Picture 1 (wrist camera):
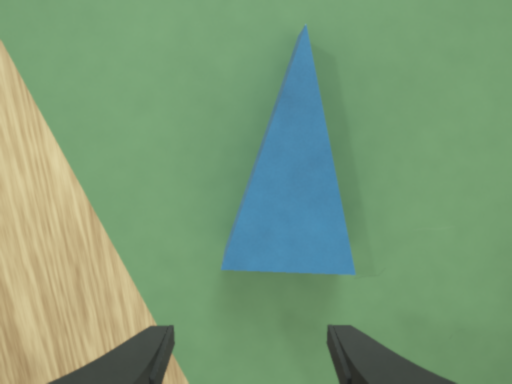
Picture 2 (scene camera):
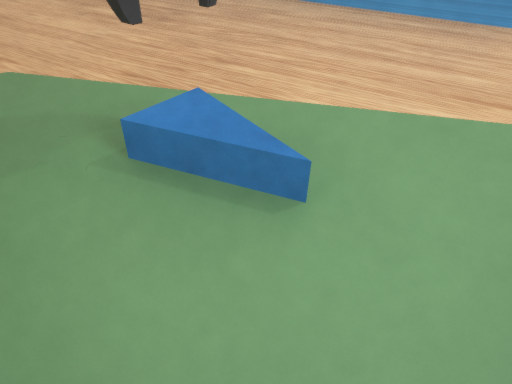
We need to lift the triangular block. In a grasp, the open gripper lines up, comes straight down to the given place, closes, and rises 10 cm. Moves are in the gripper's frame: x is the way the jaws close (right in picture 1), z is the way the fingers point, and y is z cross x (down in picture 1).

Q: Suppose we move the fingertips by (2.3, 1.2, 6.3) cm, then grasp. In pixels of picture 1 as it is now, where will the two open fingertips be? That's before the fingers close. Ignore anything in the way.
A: (240, 286) and (345, 286)

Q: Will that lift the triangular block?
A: No
